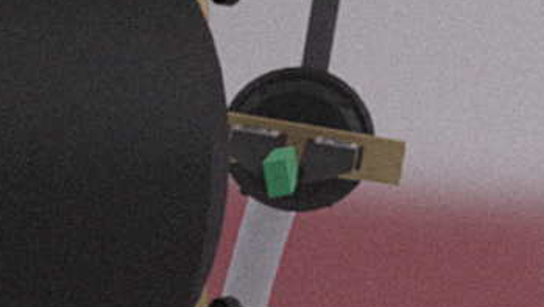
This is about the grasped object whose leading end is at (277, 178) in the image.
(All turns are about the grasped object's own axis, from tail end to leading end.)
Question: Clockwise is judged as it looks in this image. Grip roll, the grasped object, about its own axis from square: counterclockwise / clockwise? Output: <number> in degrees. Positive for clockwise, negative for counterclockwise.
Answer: -19
